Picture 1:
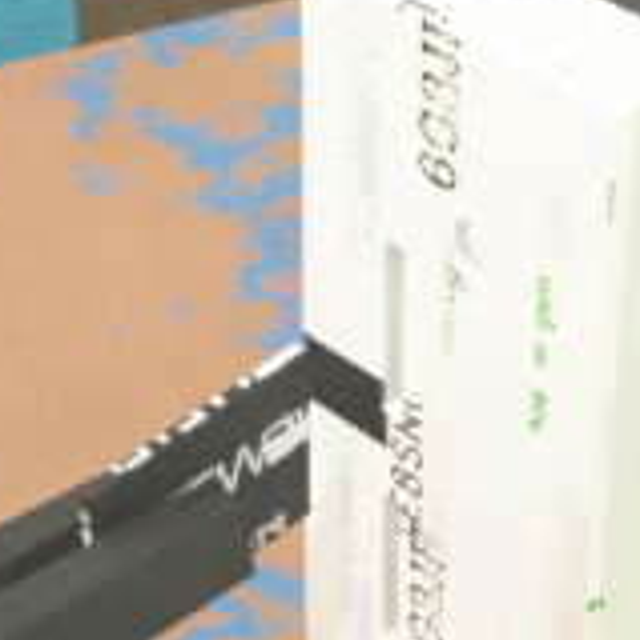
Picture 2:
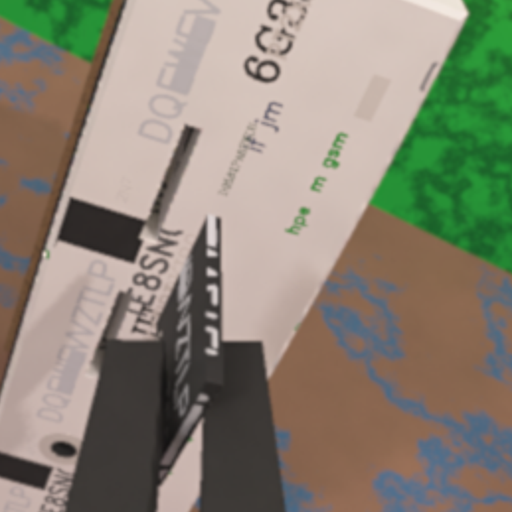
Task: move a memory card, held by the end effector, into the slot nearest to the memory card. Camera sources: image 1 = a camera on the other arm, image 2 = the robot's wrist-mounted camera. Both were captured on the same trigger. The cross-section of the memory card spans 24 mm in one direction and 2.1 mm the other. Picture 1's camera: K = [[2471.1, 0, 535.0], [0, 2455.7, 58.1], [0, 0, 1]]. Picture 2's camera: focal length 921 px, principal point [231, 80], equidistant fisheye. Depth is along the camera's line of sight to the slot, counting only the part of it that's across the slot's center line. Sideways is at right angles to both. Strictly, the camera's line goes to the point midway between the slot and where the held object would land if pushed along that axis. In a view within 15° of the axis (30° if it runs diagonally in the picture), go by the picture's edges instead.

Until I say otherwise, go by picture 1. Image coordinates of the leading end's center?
[304, 429]
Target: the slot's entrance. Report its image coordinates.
[393, 331]
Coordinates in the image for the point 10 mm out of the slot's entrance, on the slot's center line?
[332, 367]
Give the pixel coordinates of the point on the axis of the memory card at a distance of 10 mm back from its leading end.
[241, 473]
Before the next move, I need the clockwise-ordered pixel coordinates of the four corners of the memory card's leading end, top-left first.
[296, 343], [309, 351], [312, 511], [299, 503]
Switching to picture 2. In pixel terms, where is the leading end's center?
[187, 271]
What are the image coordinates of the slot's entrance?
[169, 186]
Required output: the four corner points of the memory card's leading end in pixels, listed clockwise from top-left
[207, 213], [221, 216], [168, 324], [156, 321]
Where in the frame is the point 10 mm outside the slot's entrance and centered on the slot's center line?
[164, 221]
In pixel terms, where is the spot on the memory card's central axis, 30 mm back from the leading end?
[182, 426]
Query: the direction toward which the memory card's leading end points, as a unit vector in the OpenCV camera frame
[-0.02, -0.51, 0.86]
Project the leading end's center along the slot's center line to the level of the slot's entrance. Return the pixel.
[194, 199]
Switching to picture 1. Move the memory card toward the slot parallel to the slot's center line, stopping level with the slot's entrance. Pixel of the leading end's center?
[421, 356]
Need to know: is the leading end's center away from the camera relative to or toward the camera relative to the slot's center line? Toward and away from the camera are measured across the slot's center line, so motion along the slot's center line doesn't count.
Toward
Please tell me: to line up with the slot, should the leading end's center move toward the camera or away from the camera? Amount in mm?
Away, 2.3 mm
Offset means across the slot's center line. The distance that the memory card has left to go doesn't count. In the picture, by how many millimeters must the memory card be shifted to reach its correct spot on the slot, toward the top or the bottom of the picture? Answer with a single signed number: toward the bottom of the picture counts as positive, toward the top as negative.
-4.3 mm
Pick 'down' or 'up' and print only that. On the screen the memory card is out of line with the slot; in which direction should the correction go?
up
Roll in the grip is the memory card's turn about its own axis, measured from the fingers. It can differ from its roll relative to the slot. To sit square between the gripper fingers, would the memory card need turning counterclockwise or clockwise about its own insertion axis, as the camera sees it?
Counterclockwise
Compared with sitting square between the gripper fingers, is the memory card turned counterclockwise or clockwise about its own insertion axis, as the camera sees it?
Clockwise
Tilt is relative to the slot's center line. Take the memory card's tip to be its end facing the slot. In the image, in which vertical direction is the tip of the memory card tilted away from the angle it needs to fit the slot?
Up
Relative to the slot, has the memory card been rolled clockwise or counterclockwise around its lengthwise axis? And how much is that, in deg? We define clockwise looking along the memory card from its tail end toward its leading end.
Clockwise, 0.8°
